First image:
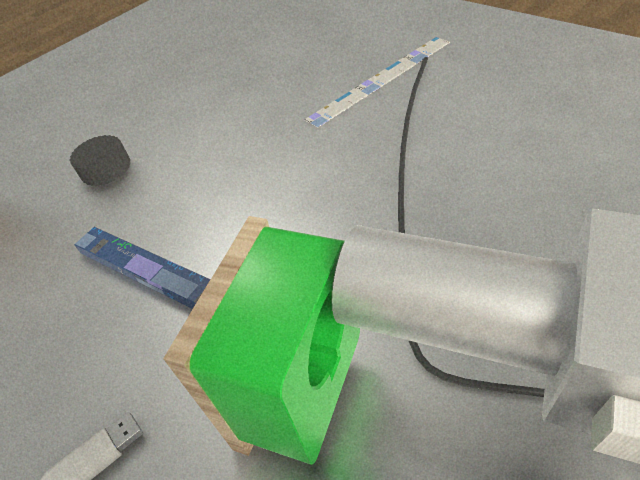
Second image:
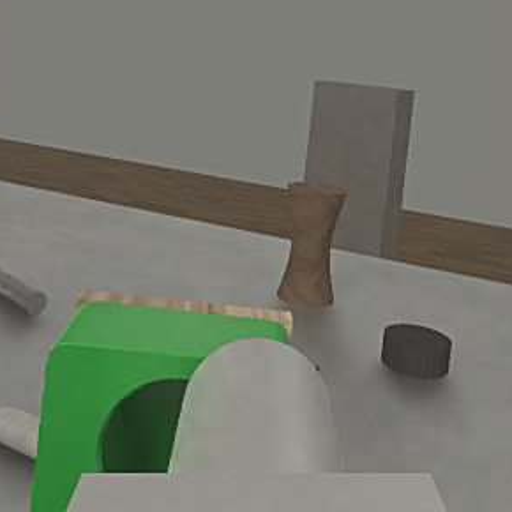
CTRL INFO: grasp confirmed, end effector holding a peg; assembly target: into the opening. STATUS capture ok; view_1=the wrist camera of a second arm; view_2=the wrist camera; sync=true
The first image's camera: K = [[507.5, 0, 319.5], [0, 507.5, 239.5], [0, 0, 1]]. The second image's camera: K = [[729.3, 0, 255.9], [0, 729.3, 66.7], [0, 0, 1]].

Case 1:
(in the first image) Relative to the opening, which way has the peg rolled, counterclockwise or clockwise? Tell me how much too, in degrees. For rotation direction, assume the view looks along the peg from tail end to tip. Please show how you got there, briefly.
Across its tip, its midline runs from (334, 317) to (364, 234)
Matched to the opening, that would run from (333, 314) to (364, 238)
So it's rolled about 6° counterclockwise
Answer: 6° counterclockwise
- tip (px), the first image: (349, 274)
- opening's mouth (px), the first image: (328, 337)
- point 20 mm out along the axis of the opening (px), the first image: (380, 350)
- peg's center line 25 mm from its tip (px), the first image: (416, 288)
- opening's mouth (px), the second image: (173, 455)
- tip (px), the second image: (256, 411)
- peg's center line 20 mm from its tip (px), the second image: (256, 454)
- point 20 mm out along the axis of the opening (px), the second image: (164, 502)
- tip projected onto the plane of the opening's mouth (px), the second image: (256, 405)
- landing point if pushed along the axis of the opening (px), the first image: (340, 272)

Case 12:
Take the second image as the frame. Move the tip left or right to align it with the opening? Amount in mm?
19.8 mm left

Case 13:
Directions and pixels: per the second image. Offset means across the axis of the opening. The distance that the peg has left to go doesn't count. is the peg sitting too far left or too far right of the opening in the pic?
too far right

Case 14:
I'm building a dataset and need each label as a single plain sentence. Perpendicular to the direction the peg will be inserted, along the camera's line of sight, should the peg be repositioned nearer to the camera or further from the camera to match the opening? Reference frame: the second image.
It should be repositioned further from the camera.

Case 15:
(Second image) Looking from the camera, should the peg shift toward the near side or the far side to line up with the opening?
Far side
